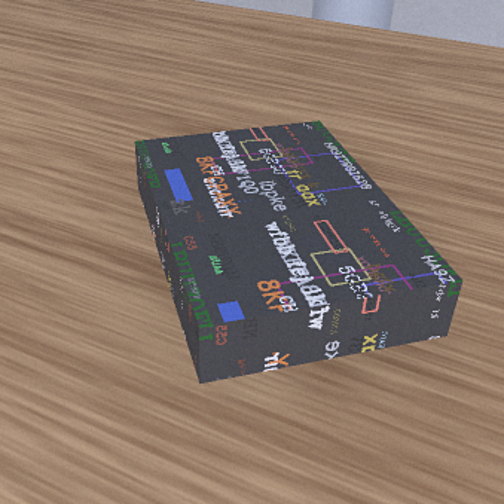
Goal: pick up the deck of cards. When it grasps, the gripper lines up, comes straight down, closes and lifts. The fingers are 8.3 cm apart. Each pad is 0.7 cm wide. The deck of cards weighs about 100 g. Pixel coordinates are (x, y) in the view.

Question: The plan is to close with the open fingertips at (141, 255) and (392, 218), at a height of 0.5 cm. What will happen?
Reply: It's held firmly, and lifts cleanly.
